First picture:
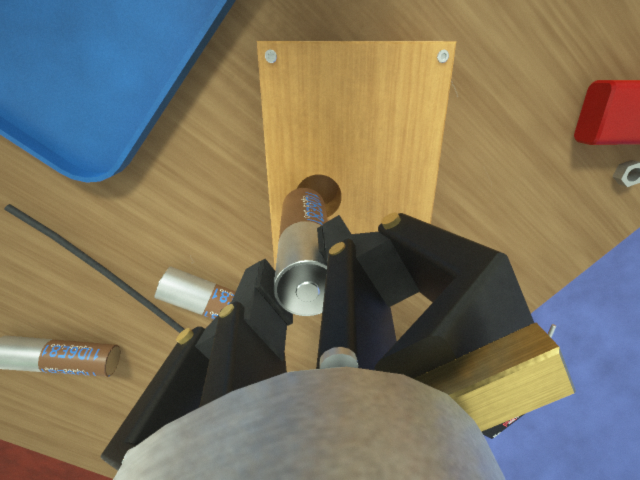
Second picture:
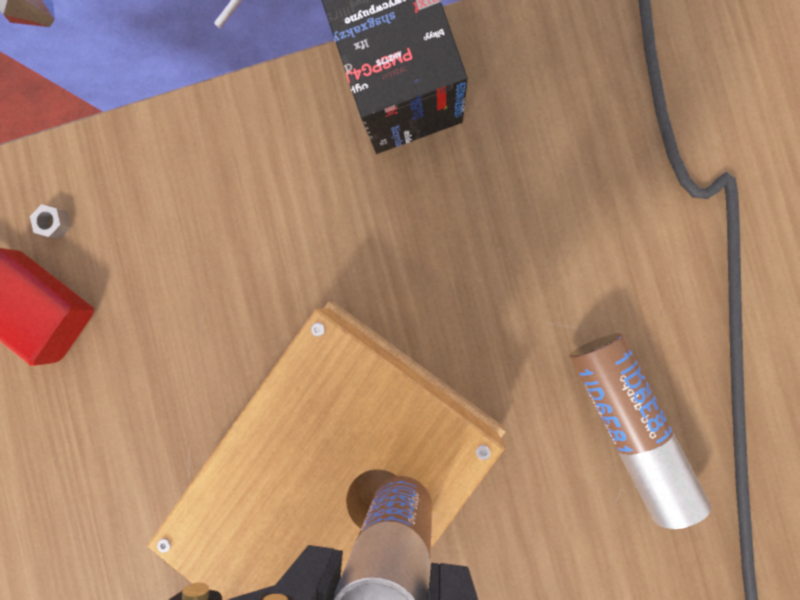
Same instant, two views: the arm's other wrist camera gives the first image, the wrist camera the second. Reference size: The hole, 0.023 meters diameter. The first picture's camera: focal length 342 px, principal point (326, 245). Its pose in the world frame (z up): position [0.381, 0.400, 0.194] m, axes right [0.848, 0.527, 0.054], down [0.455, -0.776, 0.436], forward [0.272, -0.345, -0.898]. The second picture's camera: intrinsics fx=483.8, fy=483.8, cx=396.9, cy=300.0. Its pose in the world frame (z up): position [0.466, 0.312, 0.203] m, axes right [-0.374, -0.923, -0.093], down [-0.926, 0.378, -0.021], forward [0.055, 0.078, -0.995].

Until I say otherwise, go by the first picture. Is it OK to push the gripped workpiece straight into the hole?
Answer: No. Shift the gripped workpiece 7 mm right and 5 mm to the near side. Then slide it straight in.
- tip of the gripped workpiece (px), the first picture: (303, 208)
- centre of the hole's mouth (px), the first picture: (318, 197)
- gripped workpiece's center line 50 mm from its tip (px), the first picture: (306, 258)
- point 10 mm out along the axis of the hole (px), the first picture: (319, 204)
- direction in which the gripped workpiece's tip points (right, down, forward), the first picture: [-0.07, -0.46, 0.88]
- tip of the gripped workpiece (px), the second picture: (402, 506)
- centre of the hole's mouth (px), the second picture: (378, 502)
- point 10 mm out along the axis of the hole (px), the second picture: (374, 514)
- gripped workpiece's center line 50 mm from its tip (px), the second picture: (385, 581)
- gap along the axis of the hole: 2 mm
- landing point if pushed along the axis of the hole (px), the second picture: (402, 504)
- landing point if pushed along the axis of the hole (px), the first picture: (303, 206)
